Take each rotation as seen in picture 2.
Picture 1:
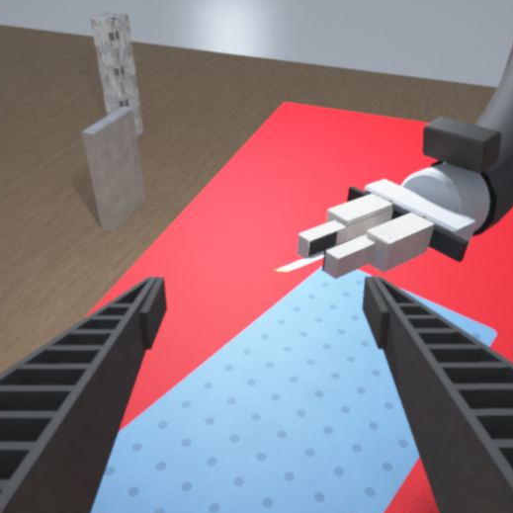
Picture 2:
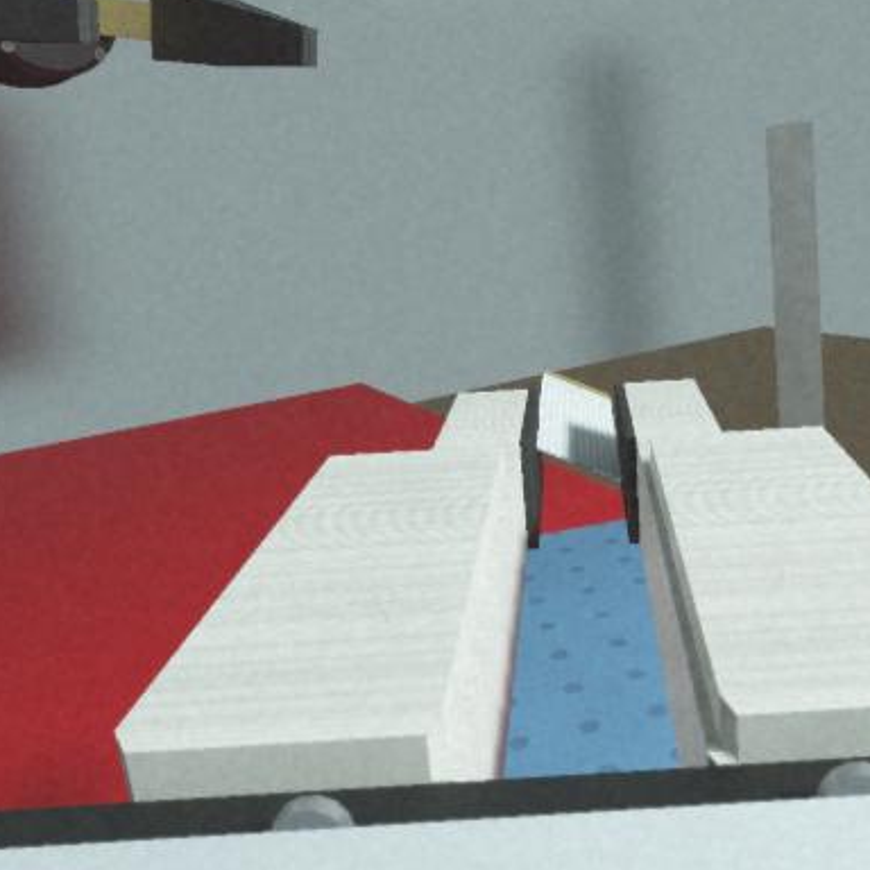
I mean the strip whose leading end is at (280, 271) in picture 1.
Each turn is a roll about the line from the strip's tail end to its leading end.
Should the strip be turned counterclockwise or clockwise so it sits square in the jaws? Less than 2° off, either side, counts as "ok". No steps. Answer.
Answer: counterclockwise
